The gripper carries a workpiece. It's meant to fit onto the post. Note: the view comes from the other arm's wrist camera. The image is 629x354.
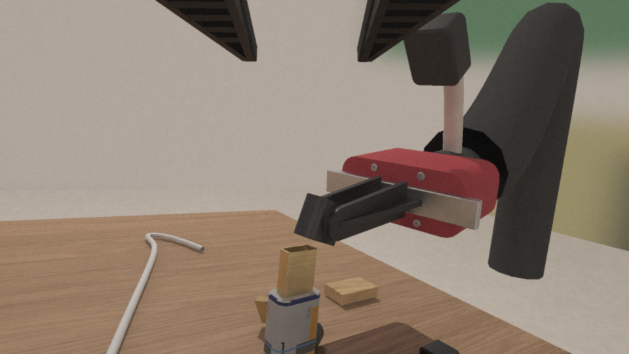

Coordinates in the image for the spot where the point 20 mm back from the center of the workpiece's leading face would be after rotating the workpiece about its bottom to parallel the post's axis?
(318, 201)
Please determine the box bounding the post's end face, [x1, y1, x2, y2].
[279, 244, 318, 253]
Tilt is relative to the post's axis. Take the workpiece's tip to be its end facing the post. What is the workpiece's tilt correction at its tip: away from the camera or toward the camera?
The tip needs 14° away from the camera.
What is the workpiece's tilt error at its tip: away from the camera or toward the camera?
The tip is off by 14° toward the camera.
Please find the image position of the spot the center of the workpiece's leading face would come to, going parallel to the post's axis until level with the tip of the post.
(313, 247)
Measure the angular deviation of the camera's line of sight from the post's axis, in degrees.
72°
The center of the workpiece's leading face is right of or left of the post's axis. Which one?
right
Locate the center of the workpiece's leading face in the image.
(314, 239)
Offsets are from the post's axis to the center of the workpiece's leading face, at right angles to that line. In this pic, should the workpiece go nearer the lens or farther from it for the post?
Nearer
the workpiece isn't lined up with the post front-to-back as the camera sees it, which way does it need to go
forward, toward the camera
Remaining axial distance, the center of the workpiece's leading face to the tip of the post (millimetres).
4.0 mm
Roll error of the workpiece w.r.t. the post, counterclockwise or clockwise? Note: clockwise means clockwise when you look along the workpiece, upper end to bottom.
counterclockwise
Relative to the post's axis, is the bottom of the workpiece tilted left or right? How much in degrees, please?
left, 13°
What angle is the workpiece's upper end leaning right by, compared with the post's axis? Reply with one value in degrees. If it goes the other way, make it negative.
13
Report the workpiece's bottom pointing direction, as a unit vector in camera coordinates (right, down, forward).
[-0.33, 0.94, -0.12]
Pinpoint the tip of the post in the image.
(299, 248)
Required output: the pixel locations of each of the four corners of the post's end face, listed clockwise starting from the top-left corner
(279, 248), (308, 244), (318, 248), (288, 253)
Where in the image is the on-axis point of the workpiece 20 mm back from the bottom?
(326, 202)
